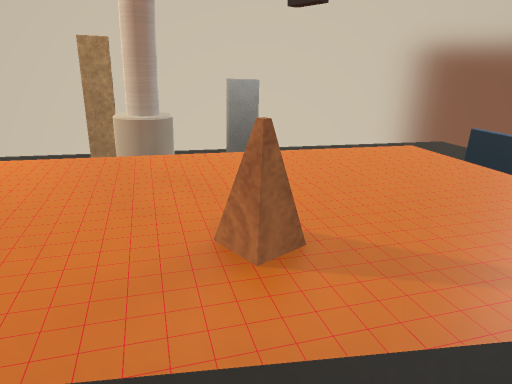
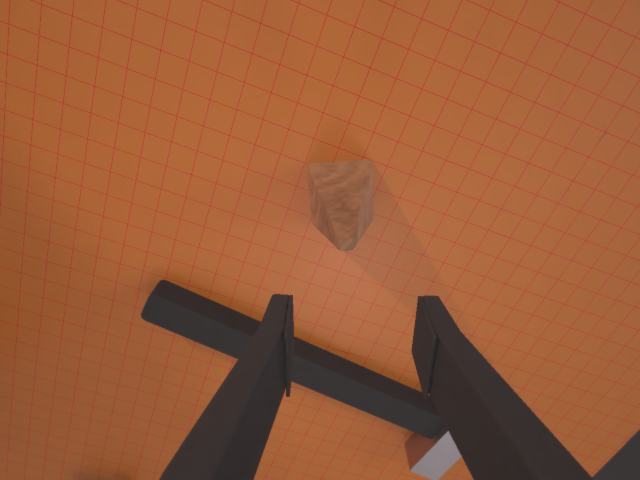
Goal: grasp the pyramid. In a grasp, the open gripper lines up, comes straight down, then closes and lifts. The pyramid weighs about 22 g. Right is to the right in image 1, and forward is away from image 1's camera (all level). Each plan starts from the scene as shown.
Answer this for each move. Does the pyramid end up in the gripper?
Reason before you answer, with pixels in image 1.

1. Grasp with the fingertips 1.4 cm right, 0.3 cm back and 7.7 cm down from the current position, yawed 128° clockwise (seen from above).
Open fingertips: (295, 176) and (289, 156)
Their height above the table: 4.6 cm
Way in: clear.
The fingers overlap it by 2.0 cm from their tips.
They meet a corner or a slope.
That's too steep for friction to hold.
Answer: No

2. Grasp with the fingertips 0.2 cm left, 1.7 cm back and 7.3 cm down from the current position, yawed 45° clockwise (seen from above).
Open fingertips: (220, 161) and (302, 166)
Their height above the table: 5.0 cm
Way in: clear.
The fingers overlap it by 0.8 cm from their tips.
They meet a corner or a slope.
That's too steep for friction to hold.
Answer: No

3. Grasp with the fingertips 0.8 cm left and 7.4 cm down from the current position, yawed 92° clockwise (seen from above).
Open fingertips: (229, 150) and (272, 166)
Their height above the table: 4.9 cm
Way in: clear.
The fingers overlap it by 2.0 cm from their tips.
Width at the pads: 1.5 cm
Once gripped, the pads press on it about 15° from head-on.
Weight: about 22 g
Center of mass: (260, 209), 0.2 cm horizontally from the middle of where it's gripped
The pads can hold that.
Answer: Yes

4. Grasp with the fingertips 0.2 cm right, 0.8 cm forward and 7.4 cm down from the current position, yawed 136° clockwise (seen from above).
Open fingertips: (263, 163) and (273, 147)
Their height above the table: 4.9 cm
Way in: clear.
The fingers overlap it by 2.0 cm from their tips.
Width at the pads: 1.9 cm
Once gripped, the pads press on it about 20° from head-on.
Weight: about 22 g
Center of mass: (260, 209), 0.0 cm horizontally from the middle of where it's gripped
The pads can hold that.
Answer: Yes

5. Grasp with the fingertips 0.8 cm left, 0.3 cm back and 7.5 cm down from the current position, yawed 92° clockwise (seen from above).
Open fingertips: (229, 153) and (271, 170)
Their height above the table: 4.8 cm
Way in: clear.
The fingers overlap it by 2.1 cm from their tips.
Width at the pads: 1.5 cm
Once gripped, the pads press on it about 15° from head-on.
Weight: about 22 g
Center of mass: (260, 209), 0.3 cm horizontally from the middle of where it's gripped
The pads can hold that.
Answer: Yes

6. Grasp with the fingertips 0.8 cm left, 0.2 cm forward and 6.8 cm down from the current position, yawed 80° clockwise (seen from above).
Open fingertips: (224, 140) and (278, 152)
Their height above the table: 5.5 cm
Way in: clear.
The fingers overlap it by 1.5 cm from their tips.
Width at the pads: 1.3 cm
Once gripped, the pads press on it about 15° from head-on.
Weight: about 22 g
Center of mass: (260, 209), 0.0 cm horizontally from the middle of where it's gripped
The pads can hold that.
Answer: Yes

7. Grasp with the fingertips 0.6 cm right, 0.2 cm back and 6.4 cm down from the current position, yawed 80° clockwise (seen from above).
Open fingertips: (250, 134) and (310, 146)
Their height above the table: 5.9 cm
Way in: clear.
The fingers overlap it by 1.0 cm from their tips.
Width at the pads: 1.1 cm
Once gripped, the pads press on it about 15° from head-on.
Weight: about 22 g
Center of mass: (260, 209), 0.0 cm horizontally from the middle of where it's gripped
The pads can hold that.
Answer: Yes

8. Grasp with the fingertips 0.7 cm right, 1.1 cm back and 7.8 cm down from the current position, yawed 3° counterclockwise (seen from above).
Open fingertips: (249, 178) and (307, 166)
Their height above the table: 4.5 cm
Way in: clear.
The fingers overlap it by 1.8 cm from their tips.
Width at the pads: 1.5 cm
Once gripped, the pads press on it about 15° from head-on.
Weight: about 22 g
Center of mass: (260, 209), 0.6 cm horizontally from the middle of where it's gripped
The pads can hold that.
Answer: Yes
